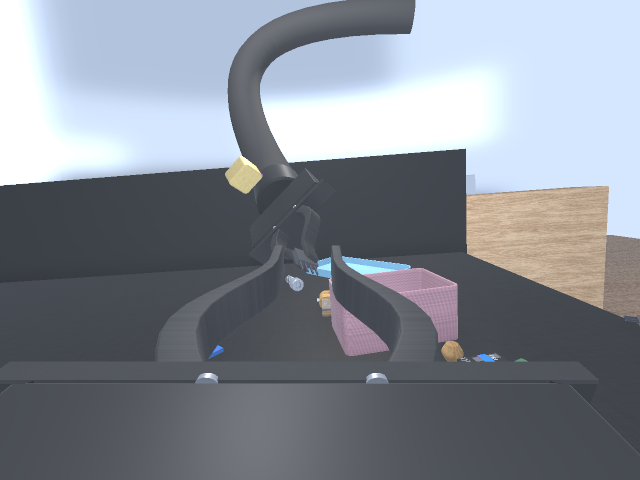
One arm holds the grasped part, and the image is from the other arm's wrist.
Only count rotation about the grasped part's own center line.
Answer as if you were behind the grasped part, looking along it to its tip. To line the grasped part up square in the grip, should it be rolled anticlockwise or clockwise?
Anticlockwise

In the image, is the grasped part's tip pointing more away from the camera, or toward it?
Toward

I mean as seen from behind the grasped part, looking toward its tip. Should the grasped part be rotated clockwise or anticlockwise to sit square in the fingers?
Anticlockwise

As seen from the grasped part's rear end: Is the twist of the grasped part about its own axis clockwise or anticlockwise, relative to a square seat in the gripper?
Clockwise
